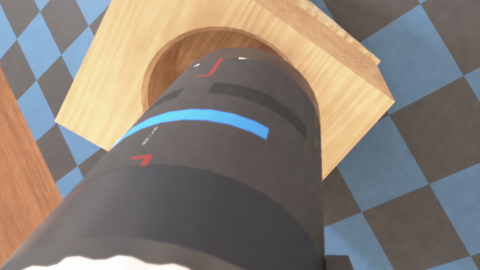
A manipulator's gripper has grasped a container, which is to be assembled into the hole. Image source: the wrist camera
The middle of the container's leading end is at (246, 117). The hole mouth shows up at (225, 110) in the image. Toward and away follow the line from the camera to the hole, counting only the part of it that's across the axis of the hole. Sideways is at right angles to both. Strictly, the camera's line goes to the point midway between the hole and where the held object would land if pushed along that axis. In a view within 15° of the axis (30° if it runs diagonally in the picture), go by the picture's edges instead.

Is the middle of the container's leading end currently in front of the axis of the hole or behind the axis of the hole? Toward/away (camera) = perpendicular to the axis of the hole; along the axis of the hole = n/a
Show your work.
Leading end at (246, 117), hole at (225, 110)
Gap along the axis ≈ 8.7 mm
Pushed straight in, it lands at (249, 108)
Its miss has a component of 11.6 px toward the viewer
Scale that way ≈ 2.04 px/mm
Offset = 11.6 / 2.04 = 5.7 mm
So: In front
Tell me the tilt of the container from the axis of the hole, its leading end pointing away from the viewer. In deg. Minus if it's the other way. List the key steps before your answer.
Leading end at (246, 117)
50 mm back along its center line: (216, 196)
If it were straight, that would be at (216, 194)
The difference has a component of 1.7 px away from the viewer
At about 2.76 px/mm, that's 1.7 / 2.76 = 0.6 mm
Its rear end leans asin(0.6 / 50) = 1° that way, so its leading end points toward the viewer
So: -1
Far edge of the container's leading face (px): (222, 168)
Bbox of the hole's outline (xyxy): [146, 31, 304, 176]
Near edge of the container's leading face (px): (274, 58)
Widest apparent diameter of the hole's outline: 162 px
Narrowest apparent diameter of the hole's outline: 141 px
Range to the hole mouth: 16.3 cm
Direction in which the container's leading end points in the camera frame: [0.05, -0.43, 0.90]
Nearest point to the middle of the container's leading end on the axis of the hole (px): (220, 119)
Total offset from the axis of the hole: 10.8 mm
